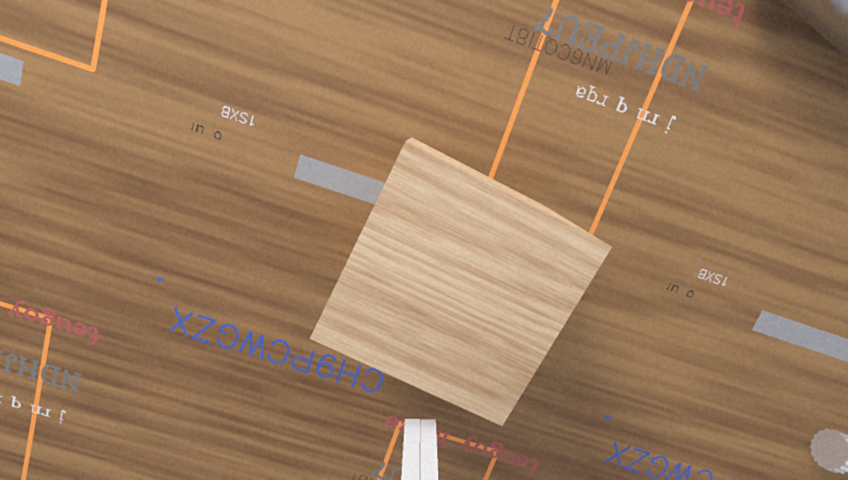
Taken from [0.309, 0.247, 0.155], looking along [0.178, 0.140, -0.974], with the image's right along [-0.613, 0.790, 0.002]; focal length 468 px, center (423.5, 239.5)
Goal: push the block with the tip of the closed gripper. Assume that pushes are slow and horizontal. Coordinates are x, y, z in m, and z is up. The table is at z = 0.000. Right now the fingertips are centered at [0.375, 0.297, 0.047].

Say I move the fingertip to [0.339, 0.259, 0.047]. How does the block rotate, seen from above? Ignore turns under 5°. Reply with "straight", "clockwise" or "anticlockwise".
clockwise
